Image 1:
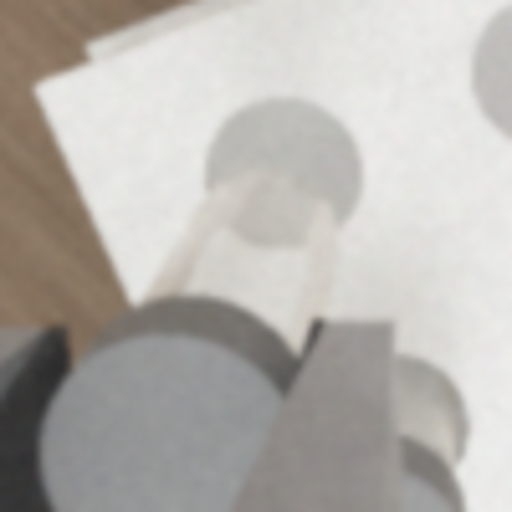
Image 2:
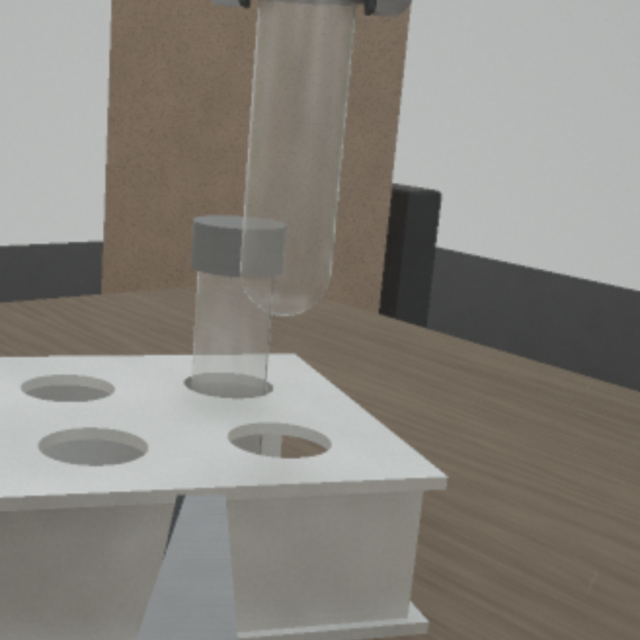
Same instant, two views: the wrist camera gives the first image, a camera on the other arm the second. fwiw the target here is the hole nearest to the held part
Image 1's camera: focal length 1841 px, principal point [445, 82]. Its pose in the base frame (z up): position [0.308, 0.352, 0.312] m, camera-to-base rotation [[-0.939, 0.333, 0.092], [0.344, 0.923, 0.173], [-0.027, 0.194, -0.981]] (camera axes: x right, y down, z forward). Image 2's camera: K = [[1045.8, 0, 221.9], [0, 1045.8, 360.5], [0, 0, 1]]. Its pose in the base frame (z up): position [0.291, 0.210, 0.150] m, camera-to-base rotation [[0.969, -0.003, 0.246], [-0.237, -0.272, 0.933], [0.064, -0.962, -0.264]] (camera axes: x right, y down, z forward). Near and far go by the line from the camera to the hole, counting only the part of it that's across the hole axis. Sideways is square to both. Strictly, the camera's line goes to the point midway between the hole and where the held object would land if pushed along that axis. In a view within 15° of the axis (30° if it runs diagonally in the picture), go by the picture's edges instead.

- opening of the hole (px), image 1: [284, 174]
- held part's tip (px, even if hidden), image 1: [272, 228]
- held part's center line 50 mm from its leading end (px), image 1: [205, 379]
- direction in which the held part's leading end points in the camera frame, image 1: [0.03, -0.19, 0.98]
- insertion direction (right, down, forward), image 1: [0.03, -0.19, 0.98]
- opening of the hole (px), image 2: [279, 439]
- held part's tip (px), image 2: [282, 313]
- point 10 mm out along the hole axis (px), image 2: [283, 391]
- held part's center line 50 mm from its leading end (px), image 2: [303, 43]
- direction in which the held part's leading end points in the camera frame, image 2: [-0.06, 0.96, 0.26]
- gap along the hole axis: 25.6 mm
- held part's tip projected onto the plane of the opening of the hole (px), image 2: [271, 438]
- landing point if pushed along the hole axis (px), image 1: [295, 174]

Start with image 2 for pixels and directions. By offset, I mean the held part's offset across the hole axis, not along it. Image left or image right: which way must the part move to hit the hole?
Image right

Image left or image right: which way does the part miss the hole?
Image left
